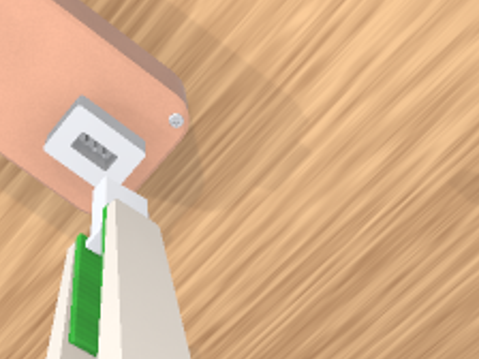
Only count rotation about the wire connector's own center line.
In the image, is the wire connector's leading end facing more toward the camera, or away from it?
away
